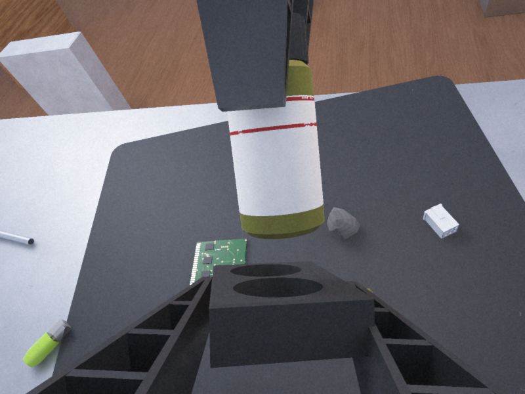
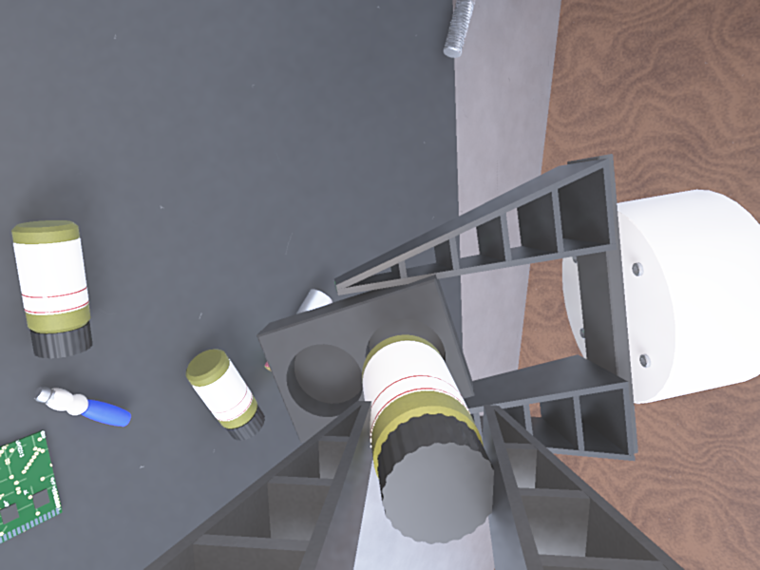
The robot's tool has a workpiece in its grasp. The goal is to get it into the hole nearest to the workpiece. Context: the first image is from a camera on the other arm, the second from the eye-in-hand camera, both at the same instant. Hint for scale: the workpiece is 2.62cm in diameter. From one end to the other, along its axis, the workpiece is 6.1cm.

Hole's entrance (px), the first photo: (277, 286)
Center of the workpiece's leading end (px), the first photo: (283, 229)
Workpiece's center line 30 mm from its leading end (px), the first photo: (273, 133)
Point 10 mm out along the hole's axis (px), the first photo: (277, 254)
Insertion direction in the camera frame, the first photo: [0.02, 1.00, -0.02]
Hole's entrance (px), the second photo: (405, 357)
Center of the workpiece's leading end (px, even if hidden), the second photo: (402, 371)
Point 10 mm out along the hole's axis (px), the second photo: (403, 368)
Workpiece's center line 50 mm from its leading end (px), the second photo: (431, 463)
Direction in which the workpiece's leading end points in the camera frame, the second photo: [-0.09, -0.27, 0.96]
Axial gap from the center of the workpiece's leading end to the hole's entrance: 18.0 mm
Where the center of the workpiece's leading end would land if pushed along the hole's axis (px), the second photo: (405, 351)
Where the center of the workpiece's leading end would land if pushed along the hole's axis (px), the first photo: (285, 286)

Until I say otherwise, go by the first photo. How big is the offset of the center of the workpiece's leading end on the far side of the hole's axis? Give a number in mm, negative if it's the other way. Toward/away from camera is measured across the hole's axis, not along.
-0.4

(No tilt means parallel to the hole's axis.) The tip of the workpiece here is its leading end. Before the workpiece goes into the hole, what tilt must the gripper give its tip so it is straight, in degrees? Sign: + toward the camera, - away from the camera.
+10°

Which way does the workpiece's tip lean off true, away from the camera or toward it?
Away

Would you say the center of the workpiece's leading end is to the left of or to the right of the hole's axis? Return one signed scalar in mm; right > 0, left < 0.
2.2

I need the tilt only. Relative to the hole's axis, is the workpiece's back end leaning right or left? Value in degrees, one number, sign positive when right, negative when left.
-4

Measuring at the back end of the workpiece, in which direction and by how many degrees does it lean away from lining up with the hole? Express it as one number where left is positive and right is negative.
+4°
